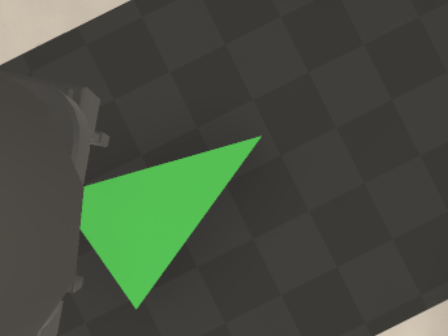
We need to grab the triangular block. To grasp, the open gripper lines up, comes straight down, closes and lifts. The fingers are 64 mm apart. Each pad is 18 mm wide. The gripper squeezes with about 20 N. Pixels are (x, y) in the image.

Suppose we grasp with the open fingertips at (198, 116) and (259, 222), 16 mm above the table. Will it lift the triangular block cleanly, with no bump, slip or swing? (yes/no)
yes
